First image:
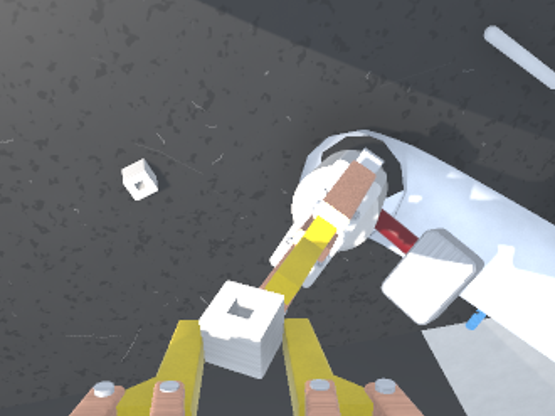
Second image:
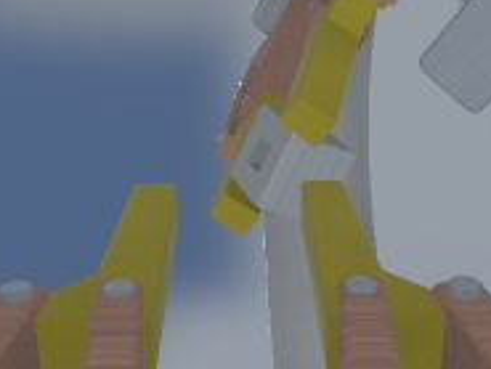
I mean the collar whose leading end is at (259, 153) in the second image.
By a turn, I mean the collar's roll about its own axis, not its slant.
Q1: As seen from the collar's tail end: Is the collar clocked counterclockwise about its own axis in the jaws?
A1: No
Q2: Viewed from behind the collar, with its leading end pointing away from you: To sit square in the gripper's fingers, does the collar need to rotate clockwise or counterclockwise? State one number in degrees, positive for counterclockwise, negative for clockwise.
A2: +24.7
